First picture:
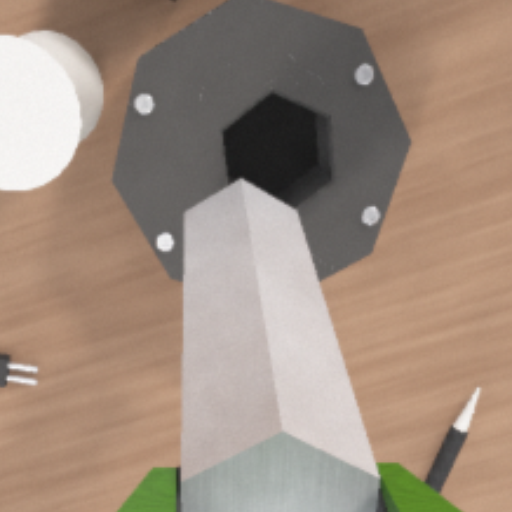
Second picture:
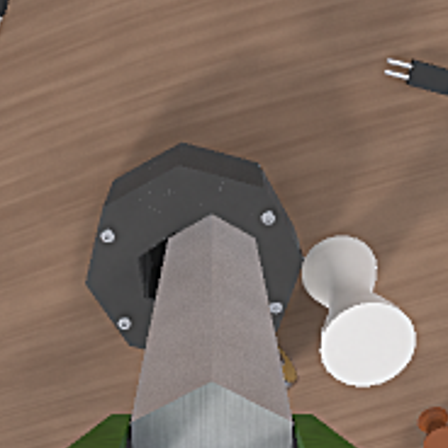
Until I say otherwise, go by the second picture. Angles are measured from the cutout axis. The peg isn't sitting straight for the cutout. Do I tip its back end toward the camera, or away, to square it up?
Away
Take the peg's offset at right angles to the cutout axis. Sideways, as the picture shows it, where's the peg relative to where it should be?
Too far right
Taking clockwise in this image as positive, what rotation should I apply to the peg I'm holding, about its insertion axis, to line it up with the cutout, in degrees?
-7°
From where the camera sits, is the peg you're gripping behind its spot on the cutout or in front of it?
In front
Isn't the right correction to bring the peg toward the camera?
No
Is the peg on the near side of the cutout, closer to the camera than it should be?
Yes
